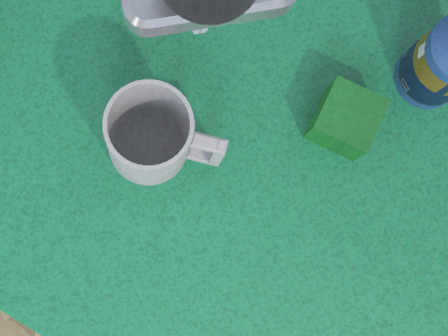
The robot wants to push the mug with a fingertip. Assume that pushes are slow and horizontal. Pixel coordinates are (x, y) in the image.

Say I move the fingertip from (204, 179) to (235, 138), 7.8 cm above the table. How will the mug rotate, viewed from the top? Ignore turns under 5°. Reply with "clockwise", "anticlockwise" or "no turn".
anticlockwise
